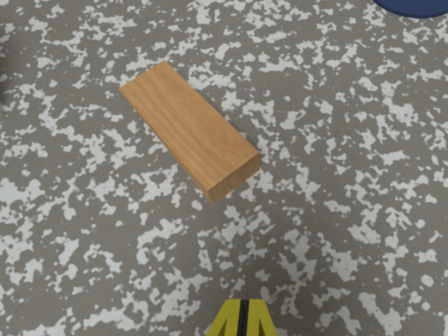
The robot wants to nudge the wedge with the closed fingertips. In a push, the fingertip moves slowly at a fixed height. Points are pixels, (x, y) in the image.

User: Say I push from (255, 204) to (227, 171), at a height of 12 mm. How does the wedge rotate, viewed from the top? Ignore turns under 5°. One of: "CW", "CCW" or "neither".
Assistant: neither
